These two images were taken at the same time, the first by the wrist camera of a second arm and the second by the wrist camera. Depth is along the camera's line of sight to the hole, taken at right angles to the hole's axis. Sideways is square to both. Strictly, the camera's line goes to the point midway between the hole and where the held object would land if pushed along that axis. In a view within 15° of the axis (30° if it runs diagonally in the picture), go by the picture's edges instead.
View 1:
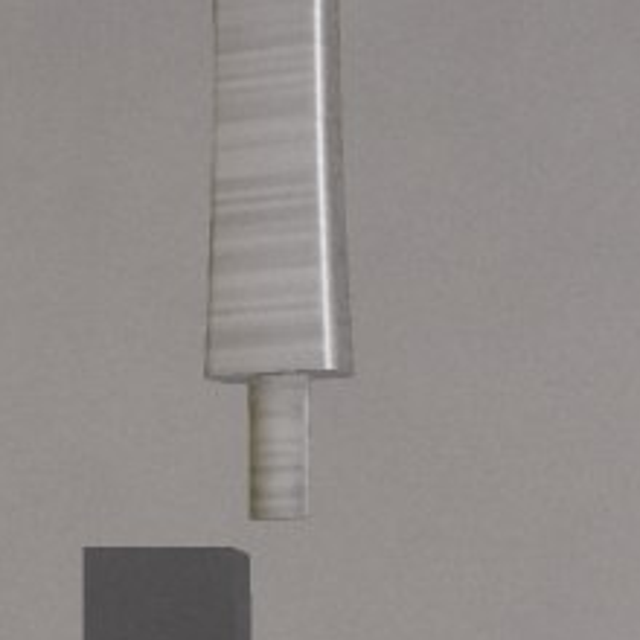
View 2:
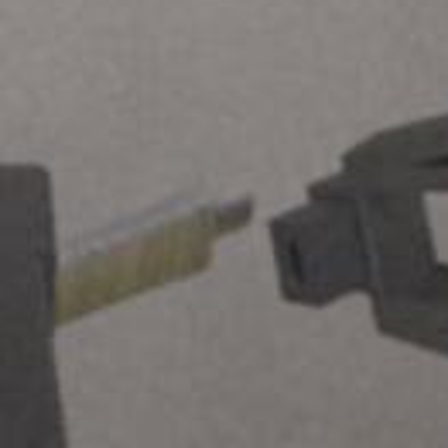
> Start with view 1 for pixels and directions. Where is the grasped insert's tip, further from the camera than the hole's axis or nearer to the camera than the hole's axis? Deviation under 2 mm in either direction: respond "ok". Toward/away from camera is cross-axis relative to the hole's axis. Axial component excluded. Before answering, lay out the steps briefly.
View 1: tip at [280, 519], hole at [168, 551]
View 2: tip at [249, 208], hole at [293, 262]
Let g be the gap along the axis, d the offset away from view 1's camera, and s the offset to the right in view 1
s ≈ 6.9 mm
In view 1 it looks 2.1 mm out along the axis: 1.0 g - 0.07 d = 2.1
In view 2 it looks 2.3 mm out along the axis: 0.7 g + 0.7 d - 0.16 s = 2.3
Solving: g = 2.3 mm, d = 2.6 mm
Answer: further

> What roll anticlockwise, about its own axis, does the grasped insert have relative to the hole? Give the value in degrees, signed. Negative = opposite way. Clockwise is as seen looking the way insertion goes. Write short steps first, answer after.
Across its tip, its midline runs from [250, 520] to [310, 517]
Matched to the hole, that would run from [245, 519] to [315, 519]
So it's rolled about 24° clockwise
Answer: -24

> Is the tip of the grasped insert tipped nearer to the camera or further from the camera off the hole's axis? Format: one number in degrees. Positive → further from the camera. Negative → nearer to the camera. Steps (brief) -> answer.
Tip at [280, 519]
30 mm back along its center line: [276, 32]
If it were straight, that would be at [276, 32]
The difference has a component of 0.6 px further from the camera
At about 4.52 px/mm, that's 0.6 / 4.52 = 0.1 mm
Its tail end leans asin(0.1 / 30) = 0° that way
Answer: 0

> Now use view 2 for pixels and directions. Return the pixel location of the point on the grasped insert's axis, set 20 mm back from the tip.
[136, 253]

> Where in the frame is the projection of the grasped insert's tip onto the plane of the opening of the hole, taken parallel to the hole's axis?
[260, 203]

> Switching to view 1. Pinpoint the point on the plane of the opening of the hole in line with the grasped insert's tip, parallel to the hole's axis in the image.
[280, 555]

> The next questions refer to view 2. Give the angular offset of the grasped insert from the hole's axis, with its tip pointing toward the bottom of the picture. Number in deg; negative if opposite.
0
